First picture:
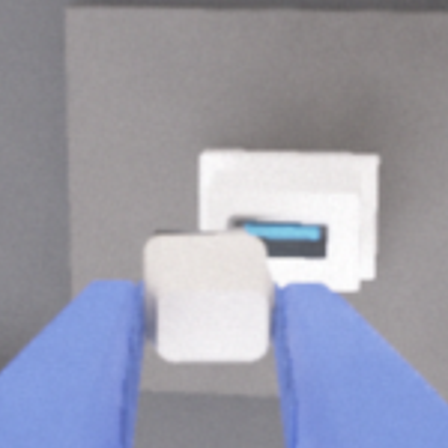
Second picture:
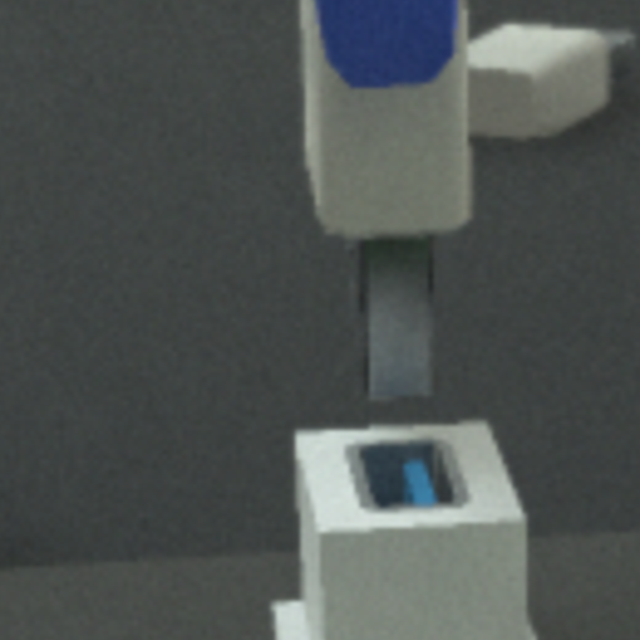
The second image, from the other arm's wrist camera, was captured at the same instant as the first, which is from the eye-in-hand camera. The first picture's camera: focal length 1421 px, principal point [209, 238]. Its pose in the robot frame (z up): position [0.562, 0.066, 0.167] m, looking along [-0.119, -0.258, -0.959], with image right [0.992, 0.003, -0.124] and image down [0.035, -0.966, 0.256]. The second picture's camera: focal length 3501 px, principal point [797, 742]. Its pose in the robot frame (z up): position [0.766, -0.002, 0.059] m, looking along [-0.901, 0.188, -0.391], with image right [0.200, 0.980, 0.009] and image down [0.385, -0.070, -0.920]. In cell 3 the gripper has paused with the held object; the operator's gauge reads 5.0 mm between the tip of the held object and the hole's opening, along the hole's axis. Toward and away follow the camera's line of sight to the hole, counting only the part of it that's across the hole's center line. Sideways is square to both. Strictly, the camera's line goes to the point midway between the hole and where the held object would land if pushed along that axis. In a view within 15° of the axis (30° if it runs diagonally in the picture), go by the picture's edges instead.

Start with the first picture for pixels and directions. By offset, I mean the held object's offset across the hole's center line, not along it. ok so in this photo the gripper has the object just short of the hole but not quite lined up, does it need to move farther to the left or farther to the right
farther to the right

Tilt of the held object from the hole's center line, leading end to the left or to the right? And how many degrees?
Left, 9 deg

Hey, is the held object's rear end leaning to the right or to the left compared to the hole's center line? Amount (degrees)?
Right, 9 deg

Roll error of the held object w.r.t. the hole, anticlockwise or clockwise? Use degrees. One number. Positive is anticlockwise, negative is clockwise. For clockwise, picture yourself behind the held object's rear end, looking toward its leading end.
0

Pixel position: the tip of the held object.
[200, 245]

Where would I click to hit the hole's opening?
[280, 240]

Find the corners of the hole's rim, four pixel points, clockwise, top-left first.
[232, 219], [329, 222], [328, 261], [232, 257]

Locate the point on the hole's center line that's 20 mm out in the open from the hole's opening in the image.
[268, 283]

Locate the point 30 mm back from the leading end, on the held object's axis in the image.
[211, 319]

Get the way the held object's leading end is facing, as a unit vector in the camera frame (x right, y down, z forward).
[-0.05, -0.26, 0.96]

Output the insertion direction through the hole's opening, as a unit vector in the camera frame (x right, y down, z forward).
[0.12, -0.26, 0.96]

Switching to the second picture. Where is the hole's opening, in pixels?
[406, 474]

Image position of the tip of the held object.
[392, 358]

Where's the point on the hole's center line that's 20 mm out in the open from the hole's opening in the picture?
[395, 175]

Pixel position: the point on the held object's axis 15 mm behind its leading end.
[386, 151]

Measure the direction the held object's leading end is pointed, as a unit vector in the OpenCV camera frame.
[-0.04, 0.84, 0.54]

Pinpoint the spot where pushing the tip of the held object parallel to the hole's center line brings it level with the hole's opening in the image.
[394, 427]

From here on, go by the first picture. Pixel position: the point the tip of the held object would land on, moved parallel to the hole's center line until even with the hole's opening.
[205, 236]

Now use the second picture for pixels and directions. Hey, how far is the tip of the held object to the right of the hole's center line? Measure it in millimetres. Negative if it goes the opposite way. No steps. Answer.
-0.7

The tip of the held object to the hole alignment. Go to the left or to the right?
Right
